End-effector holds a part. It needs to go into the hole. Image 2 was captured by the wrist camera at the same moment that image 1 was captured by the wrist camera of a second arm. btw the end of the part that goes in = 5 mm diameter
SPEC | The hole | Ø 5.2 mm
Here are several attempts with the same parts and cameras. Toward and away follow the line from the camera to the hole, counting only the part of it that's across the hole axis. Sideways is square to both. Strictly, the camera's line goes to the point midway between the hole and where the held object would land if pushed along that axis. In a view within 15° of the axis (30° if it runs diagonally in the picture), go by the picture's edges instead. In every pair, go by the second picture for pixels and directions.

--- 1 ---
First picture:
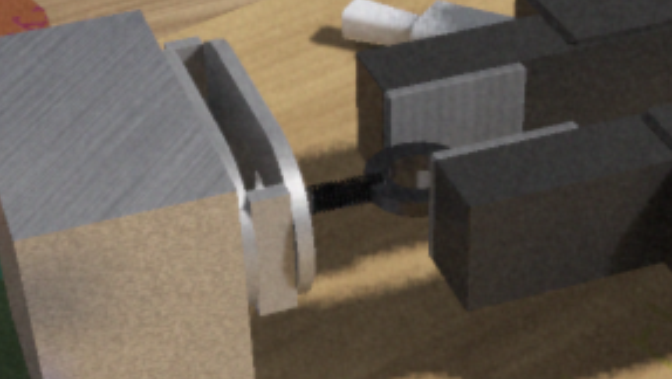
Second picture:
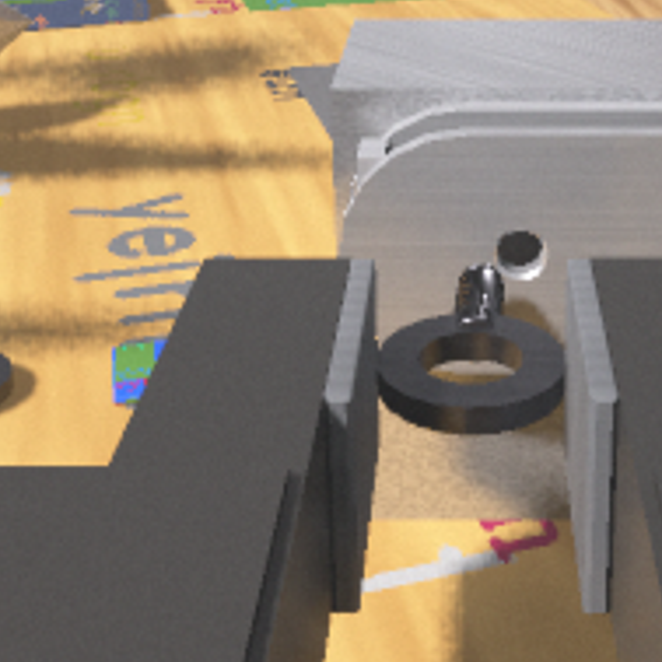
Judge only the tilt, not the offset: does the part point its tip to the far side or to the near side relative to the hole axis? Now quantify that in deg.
0°

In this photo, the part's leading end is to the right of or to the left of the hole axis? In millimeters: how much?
Left, 4.3 mm

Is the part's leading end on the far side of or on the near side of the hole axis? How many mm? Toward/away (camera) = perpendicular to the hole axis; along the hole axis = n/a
Far side, 1.3 mm

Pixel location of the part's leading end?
(481, 283)

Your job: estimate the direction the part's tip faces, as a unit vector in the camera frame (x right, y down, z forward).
[0.06, -0.31, 0.95]

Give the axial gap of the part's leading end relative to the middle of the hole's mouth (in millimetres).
4.1 mm

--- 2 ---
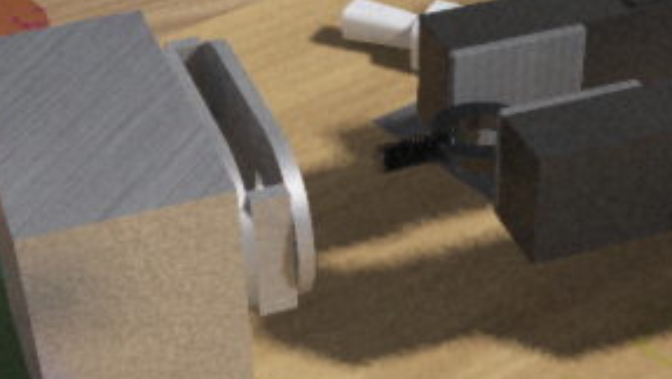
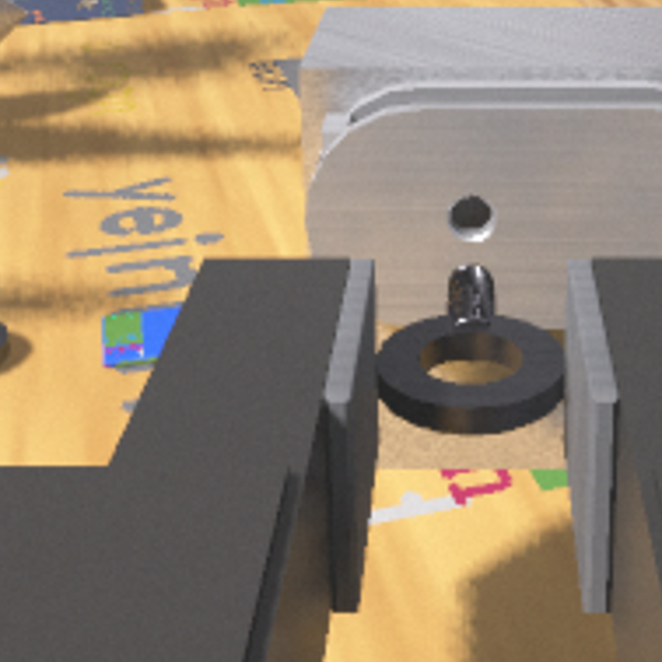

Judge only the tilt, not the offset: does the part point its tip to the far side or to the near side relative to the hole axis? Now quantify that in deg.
0°

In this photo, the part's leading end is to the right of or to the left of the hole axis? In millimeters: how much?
0.0 mm

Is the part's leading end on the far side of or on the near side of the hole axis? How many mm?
0.0 mm

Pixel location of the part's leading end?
(471, 283)

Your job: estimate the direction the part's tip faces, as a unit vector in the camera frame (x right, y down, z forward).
[0.00, -0.31, 0.95]

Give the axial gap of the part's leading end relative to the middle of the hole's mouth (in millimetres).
17.6 mm

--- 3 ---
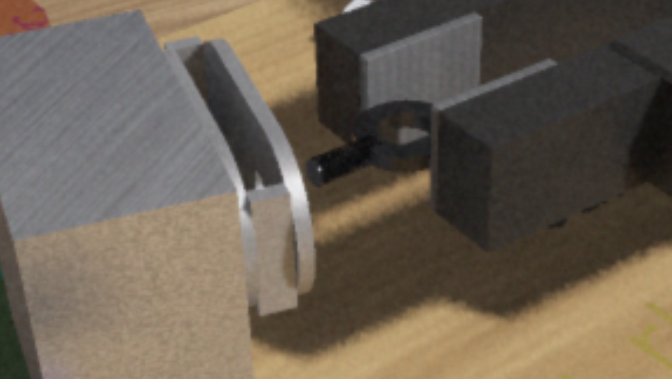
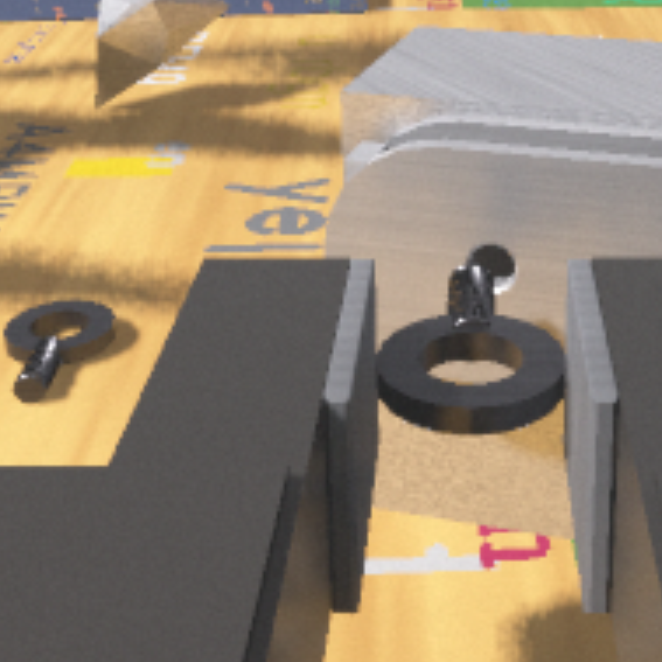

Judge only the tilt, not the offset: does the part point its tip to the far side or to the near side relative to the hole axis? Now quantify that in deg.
Far side, 7°

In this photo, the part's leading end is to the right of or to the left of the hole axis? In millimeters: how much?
Left, 1.0 mm

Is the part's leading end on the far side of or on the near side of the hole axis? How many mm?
Near side, 0.5 mm

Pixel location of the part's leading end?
(471, 283)

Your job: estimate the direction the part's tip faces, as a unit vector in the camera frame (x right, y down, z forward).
[0.00, -0.31, 0.95]

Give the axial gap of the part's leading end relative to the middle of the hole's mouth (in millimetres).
6.2 mm

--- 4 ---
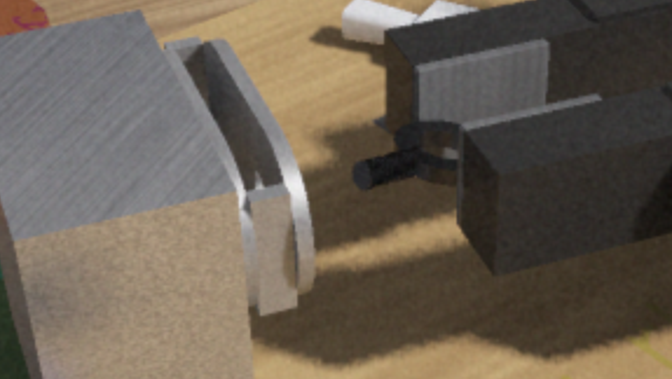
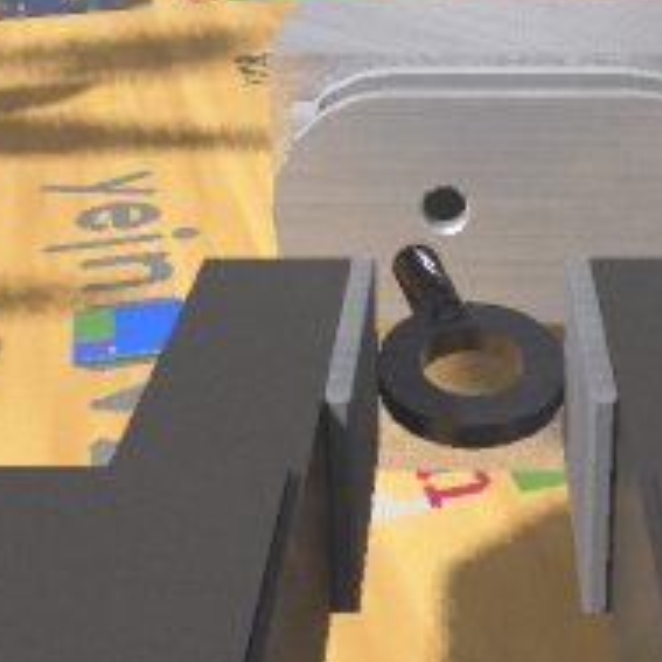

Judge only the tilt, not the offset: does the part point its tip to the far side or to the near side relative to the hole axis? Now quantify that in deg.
Near side, 9°

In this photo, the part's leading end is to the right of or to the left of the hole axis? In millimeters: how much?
Left, 2.9 mm

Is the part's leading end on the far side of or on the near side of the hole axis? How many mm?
Far side, 0.5 mm

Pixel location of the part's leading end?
(413, 261)

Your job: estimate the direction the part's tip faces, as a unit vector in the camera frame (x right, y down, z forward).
[-0.33, -0.46, 0.83]

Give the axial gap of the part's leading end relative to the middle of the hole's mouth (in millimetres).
13.6 mm

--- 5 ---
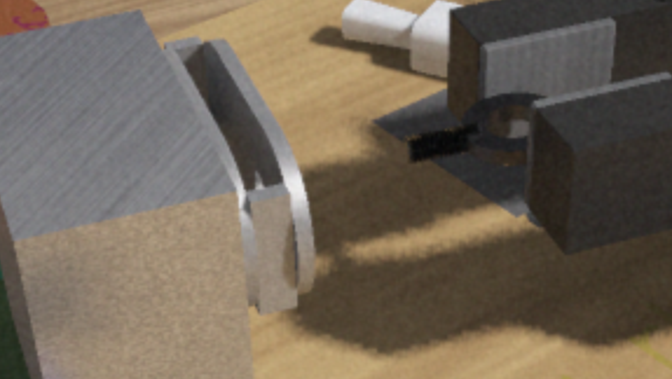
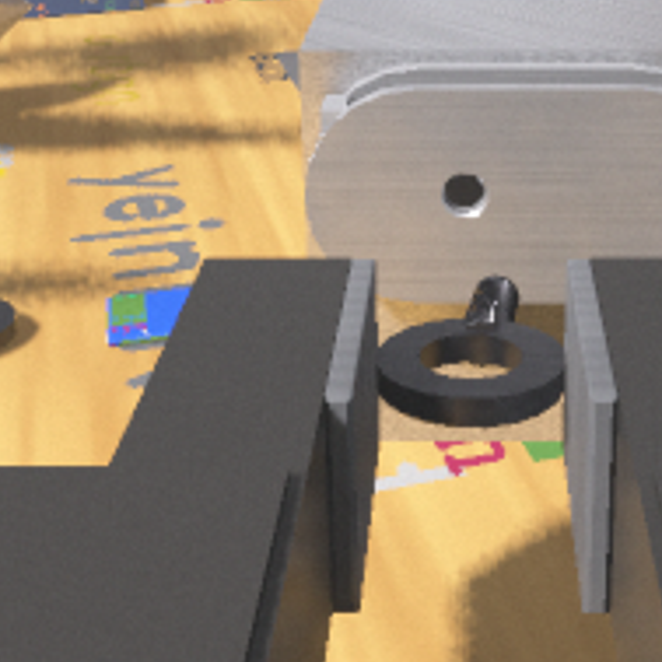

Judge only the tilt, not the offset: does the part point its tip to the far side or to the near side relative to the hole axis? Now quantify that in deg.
Far side, 5°

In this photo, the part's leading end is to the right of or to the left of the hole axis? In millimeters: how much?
Right, 3.5 mm

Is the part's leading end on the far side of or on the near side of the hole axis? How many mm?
Far side, 1.9 mm

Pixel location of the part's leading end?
(497, 296)

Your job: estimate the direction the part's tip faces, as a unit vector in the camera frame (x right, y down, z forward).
[0.15, -0.23, 0.96]

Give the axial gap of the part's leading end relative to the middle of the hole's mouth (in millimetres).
24.0 mm
